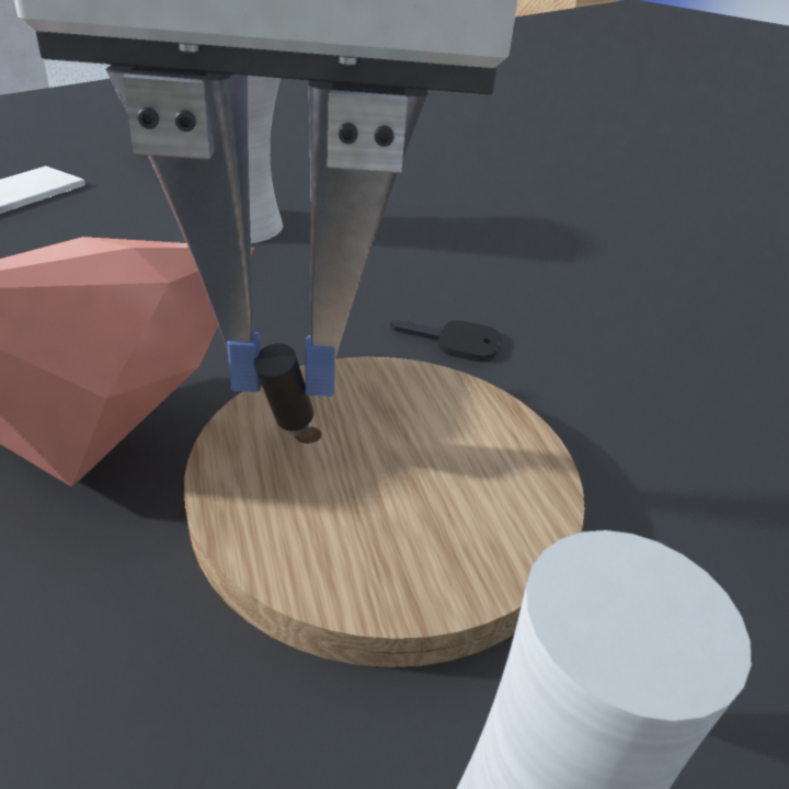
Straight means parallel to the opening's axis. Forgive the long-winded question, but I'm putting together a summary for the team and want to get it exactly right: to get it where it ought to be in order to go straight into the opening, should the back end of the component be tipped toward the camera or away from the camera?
Away

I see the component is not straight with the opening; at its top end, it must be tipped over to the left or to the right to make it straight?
It must be tipped to the right.

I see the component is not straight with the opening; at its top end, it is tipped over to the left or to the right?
It is tipped to the left.

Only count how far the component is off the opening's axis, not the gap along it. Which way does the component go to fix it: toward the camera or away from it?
Toward the camera, 2.5 mm.

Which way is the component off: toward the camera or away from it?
Away from the camera, 2.5 mm.

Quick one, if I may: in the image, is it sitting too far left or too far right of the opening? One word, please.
left
